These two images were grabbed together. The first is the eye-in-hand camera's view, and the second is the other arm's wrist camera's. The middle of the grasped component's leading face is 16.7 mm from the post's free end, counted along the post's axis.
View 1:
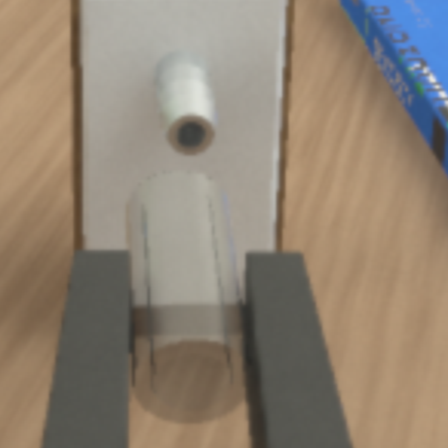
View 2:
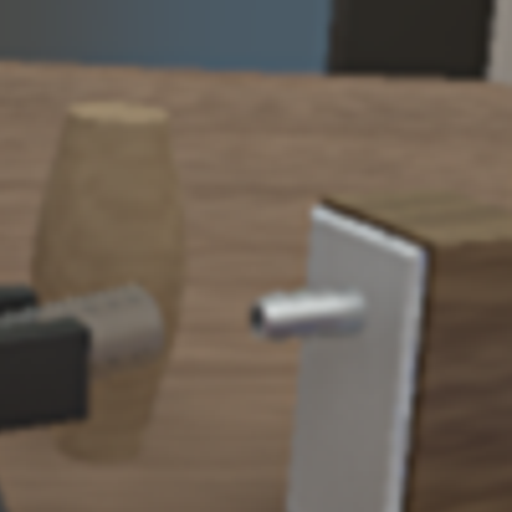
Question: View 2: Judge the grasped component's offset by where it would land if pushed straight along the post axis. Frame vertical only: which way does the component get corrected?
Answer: Toward the bottom
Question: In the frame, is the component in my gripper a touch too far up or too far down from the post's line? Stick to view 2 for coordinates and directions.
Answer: up
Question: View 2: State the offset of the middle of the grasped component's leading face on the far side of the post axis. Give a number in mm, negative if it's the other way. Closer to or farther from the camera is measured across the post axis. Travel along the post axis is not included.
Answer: 2.6
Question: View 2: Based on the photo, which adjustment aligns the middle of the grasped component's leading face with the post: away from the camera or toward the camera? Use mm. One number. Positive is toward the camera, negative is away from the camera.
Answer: 2.6
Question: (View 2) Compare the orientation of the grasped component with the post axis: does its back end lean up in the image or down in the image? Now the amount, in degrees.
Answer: Down, 8°
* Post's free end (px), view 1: (190, 135)
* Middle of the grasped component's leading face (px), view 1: (176, 209)
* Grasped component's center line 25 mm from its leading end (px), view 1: (192, 380)
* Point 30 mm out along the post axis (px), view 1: (212, 278)
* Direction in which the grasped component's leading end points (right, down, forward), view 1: [-0.04, -0.51, 0.86]
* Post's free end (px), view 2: (257, 320)
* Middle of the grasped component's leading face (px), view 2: (145, 324)
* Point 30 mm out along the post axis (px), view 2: (69, 338)
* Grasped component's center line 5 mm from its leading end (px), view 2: (114, 332)
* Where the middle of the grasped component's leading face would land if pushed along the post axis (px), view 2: (247, 314)
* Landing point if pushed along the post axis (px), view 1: (168, 135)
